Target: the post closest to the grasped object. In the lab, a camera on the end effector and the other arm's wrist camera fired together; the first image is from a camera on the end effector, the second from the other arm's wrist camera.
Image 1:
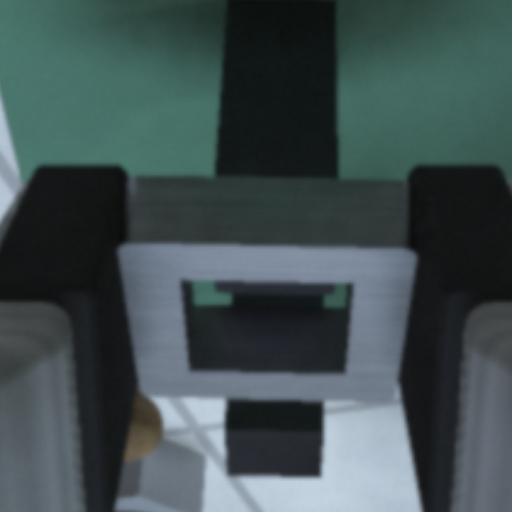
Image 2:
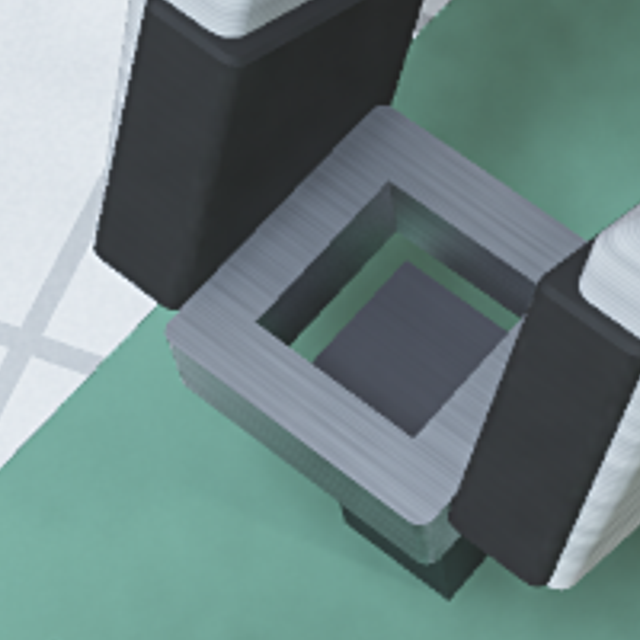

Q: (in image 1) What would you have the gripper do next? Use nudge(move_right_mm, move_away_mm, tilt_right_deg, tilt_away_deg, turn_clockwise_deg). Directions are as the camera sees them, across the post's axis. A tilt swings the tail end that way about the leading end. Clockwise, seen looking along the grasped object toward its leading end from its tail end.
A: nudge(0.6, -0.3, 0, 0, 0)
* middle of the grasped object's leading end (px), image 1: (269, 261)
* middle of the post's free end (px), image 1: (274, 258)
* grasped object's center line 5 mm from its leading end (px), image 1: (268, 300)
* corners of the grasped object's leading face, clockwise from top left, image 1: (125, 172), (413, 178), (391, 336), (148, 330)
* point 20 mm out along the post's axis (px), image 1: (269, 430)
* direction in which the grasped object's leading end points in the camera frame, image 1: [0.03, -0.77, 0.64]
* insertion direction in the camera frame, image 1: [0.03, -0.77, 0.64]
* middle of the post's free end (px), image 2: (415, 356)
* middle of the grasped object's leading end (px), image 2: (408, 353)
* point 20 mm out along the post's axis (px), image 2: (397, 238)
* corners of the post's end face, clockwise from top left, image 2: (406, 259), (525, 344), (425, 456), (306, 368)
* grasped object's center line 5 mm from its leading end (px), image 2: (404, 326)
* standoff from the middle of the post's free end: 0 mm
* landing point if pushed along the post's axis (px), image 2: (408, 354)
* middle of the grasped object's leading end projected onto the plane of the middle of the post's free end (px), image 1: (269, 259)
